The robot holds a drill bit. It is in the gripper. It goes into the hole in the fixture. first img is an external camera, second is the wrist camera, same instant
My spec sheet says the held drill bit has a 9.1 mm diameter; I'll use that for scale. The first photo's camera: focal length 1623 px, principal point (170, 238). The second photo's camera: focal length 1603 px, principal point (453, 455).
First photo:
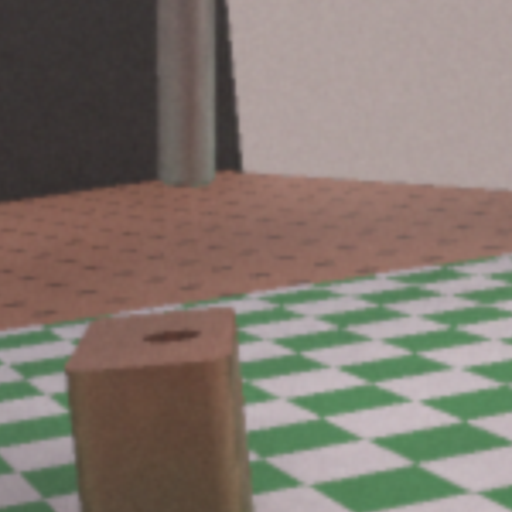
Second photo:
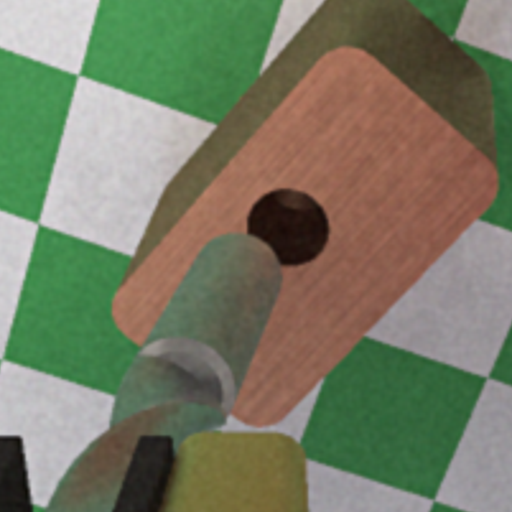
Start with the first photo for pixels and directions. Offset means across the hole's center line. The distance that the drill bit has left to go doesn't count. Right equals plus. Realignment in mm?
-4.9 mm

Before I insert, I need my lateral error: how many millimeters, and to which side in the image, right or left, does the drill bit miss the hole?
4.9 mm, right

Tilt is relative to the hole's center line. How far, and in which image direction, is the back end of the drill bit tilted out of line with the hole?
5° to the right

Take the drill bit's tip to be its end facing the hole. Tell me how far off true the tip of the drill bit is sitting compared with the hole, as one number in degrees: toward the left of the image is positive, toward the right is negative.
5°

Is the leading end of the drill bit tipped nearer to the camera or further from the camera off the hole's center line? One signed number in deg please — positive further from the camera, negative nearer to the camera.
4

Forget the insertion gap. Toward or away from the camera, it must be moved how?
Away from the camera

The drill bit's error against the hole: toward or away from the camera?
Toward
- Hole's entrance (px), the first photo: (172, 336)
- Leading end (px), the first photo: (187, 183)
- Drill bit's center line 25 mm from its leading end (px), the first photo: (185, 26)
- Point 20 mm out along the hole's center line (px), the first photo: (160, 215)
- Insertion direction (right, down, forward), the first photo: [0.10, 0.99, 0.13]
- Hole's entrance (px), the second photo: (288, 228)
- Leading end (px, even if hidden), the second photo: (239, 273)
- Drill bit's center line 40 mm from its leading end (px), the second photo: (166, 418)
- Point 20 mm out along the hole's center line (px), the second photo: (271, 296)
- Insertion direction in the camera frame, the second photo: [0.00, -0.49, 0.87]
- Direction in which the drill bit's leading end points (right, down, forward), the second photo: [0.02, -0.39, 0.92]
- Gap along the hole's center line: 24.9 mm
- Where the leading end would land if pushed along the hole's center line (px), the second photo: (264, 189)
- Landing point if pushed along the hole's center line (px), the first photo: (202, 335)
